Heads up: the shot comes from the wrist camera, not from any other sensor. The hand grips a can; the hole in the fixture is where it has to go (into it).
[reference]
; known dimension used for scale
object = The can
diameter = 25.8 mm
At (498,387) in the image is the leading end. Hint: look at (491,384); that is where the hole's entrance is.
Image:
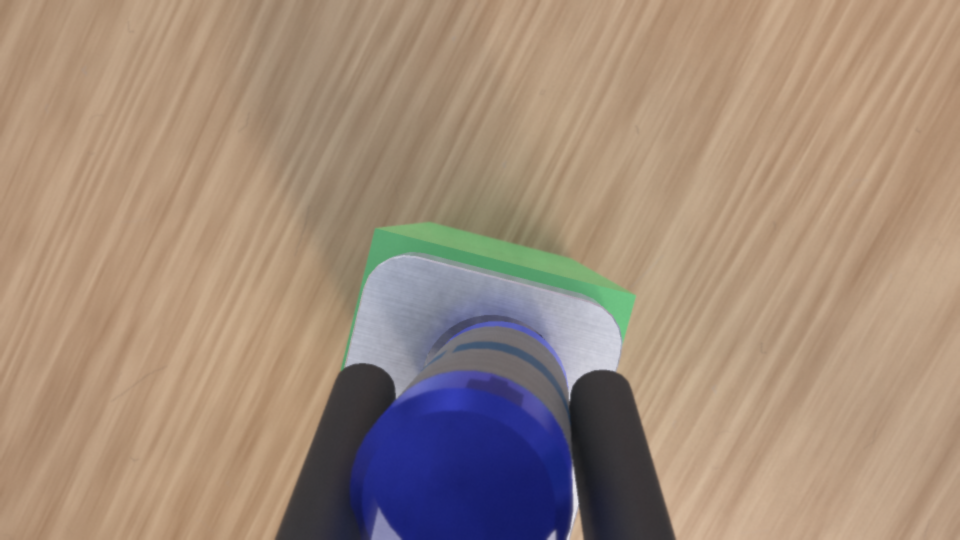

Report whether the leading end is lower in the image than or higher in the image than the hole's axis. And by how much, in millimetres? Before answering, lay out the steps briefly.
Leading end at (498,387), hole at (491,384)
Gap along the axis ≈ 4.0 mm
Pushed straight in, it lands at (498,382)
Its miss has a component of 2.0 px toward the top of the picture
Scale that way ≈ 5.12 px/mm
Offset = 2.0 / 5.12 = 0.4 mm
Answer: higher, 0.4 mm
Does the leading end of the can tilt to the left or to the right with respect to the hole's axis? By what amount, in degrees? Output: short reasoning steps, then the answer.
Leading end at (498,387)
50 mm back along its center line: (460,497)
If it were straight, that would be at (501,497)
The difference has a component of 41.3 px to the left
At about 8.73 px/mm, that's 41.3 / 8.73 = 4.7 mm
Its rear end leans asin(4.7 / 50) = 5° that way, so its leading end points to the right
Answer: right, 5 degrees
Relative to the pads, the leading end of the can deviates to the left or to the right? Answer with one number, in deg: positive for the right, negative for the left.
+5
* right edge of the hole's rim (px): (561,385)
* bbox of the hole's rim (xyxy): [421, 315, 561, 452]
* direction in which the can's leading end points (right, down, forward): [0.12, -0.08, 0.99]
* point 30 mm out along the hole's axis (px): (490,434)
